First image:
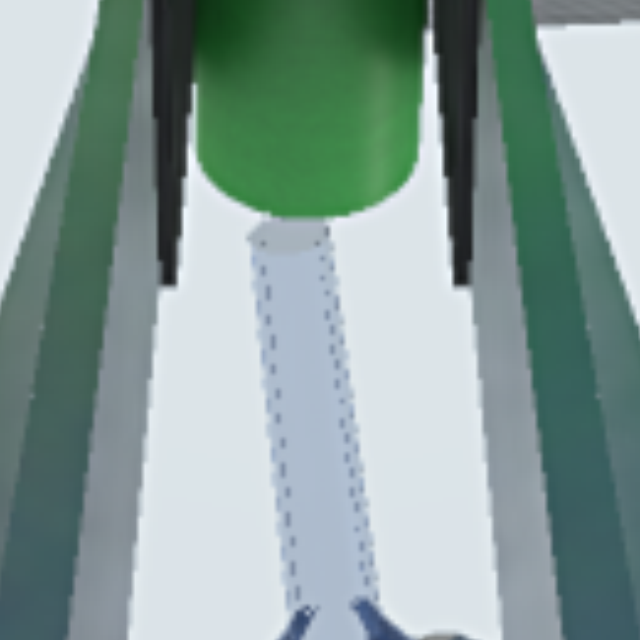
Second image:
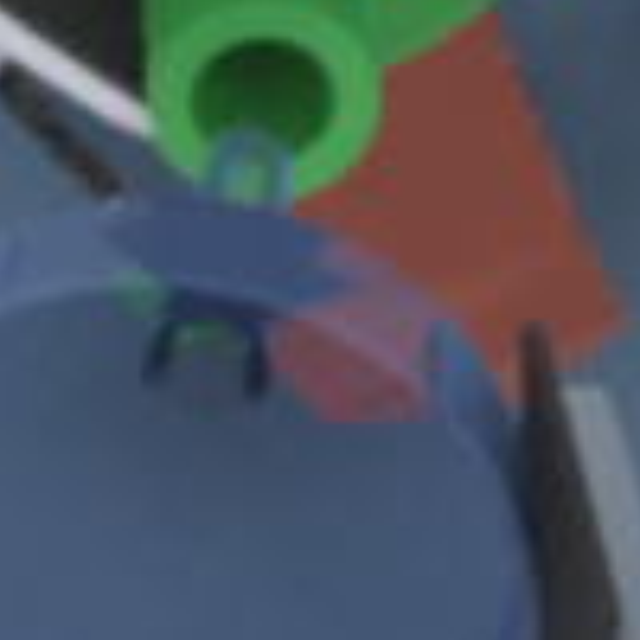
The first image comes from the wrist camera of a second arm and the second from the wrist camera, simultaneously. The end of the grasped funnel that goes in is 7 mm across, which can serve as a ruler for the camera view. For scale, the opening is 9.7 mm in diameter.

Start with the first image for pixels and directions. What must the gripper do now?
Swing the grasped funnel's rear end 7° to the left and 12° away from the viewer, pivoting on its tip. Shift the grasped funnel 1.1 mm to the right. Then guide it straight in.
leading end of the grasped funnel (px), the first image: [289, 233]
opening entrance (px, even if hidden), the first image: [307, 143]
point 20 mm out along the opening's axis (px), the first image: [301, 354]
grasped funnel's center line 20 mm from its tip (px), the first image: [317, 472]
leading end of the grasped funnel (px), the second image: [246, 167]
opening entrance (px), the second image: [262, 102]
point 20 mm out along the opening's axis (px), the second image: [274, 270]
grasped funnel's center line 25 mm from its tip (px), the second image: [218, 310]
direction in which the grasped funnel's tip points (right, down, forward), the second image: [0.08, -0.44, 0.90]
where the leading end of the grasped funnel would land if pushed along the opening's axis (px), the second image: [242, 108]
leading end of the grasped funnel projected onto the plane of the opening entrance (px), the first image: [291, 151]
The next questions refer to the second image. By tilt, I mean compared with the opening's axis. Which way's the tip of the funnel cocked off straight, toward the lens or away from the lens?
Away
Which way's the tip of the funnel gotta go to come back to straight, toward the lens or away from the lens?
Toward
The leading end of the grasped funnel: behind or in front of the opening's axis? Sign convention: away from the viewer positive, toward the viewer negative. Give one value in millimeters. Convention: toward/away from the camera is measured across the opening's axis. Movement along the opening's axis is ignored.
0.3
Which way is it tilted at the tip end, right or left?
right
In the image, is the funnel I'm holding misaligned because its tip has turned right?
Yes
